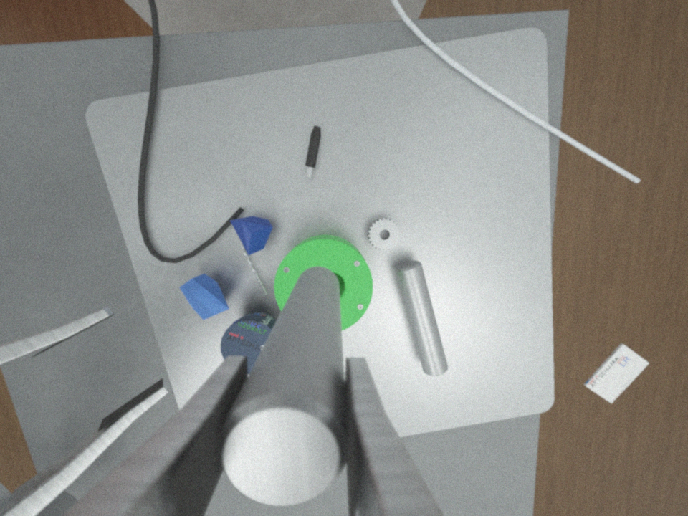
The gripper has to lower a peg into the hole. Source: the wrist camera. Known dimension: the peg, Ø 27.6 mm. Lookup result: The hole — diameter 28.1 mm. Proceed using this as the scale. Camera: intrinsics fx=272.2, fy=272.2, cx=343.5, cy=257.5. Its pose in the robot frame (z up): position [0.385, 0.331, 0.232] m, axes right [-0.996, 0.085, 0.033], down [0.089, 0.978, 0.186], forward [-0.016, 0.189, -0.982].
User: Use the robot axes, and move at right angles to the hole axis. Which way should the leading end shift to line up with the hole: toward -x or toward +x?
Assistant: -x

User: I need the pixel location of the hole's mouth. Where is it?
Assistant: [330, 286]

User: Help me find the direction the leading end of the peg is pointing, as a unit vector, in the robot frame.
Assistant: [0.00, 0.00, -1.00]

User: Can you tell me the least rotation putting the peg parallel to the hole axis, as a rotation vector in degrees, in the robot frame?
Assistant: [0, 0, 0]

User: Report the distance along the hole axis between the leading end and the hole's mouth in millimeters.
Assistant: Unclear from this far: about 57 to 83 mm. A closer look would help.

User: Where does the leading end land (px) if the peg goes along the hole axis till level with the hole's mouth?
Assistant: [322, 263]

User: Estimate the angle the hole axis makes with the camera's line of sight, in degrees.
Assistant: 17°

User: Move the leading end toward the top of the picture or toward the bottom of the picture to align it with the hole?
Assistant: Down

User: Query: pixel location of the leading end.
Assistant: [318, 286]

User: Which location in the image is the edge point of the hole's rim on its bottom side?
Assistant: [330, 301]

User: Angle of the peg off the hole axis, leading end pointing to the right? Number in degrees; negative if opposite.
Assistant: 0
